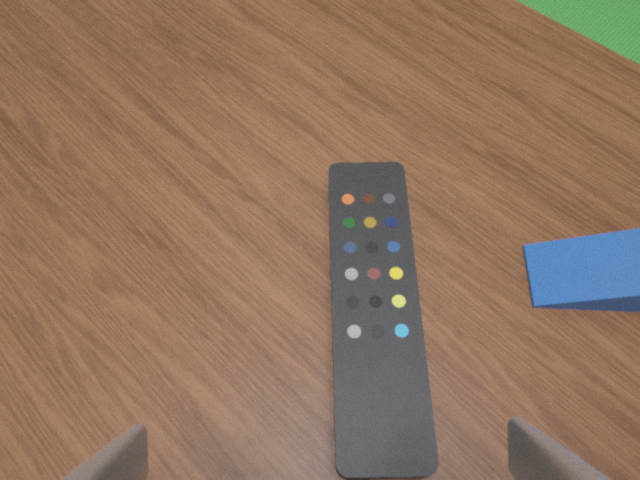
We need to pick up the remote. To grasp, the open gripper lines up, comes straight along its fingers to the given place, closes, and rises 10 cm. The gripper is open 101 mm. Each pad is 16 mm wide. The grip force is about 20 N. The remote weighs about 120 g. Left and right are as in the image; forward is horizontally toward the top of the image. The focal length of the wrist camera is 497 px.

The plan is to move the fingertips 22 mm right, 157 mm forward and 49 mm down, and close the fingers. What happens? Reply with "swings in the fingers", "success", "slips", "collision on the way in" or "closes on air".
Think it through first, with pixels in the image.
Open fingertips: (270, 133) and (465, 129)
Their height above the table: 62 mm
Way in: clear.
Between the pads: nothing. They close 79 mm to the side of it.
Answer: closes on air
